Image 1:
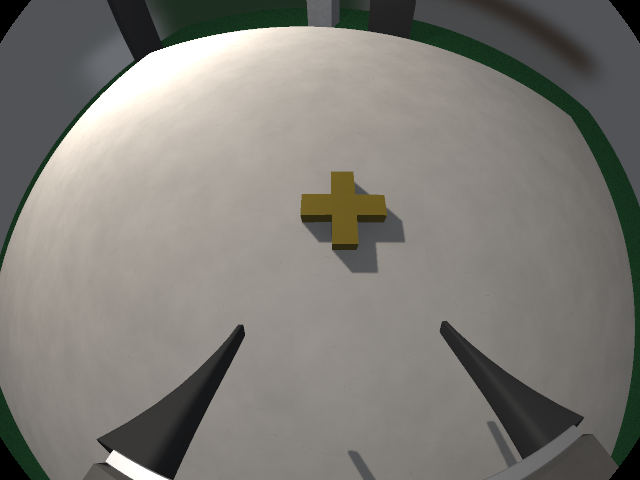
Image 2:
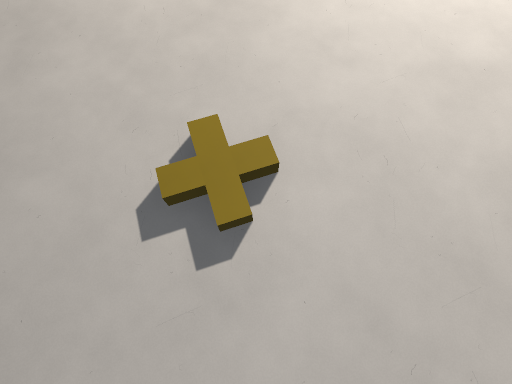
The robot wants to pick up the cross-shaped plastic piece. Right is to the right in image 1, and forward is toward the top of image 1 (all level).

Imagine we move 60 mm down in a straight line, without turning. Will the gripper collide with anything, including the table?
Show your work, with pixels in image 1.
Path of the gripper's tip: [345, 333] to [339, 333]
Height above the table: 54 mm to -6 mm
After 52 mm, a finger hits the table at [267, 335].
Answer: Yes
